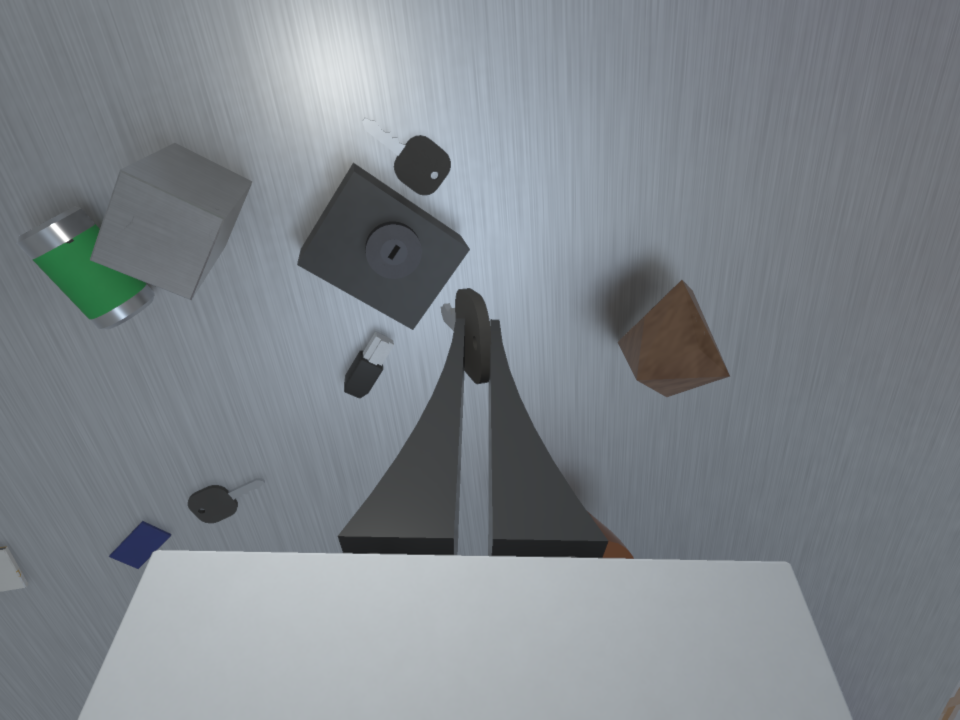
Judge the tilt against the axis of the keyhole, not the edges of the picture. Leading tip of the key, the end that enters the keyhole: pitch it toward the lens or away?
Toward the lens
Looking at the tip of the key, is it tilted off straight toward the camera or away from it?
Away
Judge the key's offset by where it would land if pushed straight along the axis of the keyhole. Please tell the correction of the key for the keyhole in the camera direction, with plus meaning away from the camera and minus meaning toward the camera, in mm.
+4.1 mm
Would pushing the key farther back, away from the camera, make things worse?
No
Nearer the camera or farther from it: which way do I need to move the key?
Farther from it.
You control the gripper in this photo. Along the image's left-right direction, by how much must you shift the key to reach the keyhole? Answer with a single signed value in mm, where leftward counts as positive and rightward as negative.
+11.9 mm
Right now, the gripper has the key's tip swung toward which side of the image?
Left
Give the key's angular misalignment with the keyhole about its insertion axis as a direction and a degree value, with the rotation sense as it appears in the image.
anticlockwise 37 deg
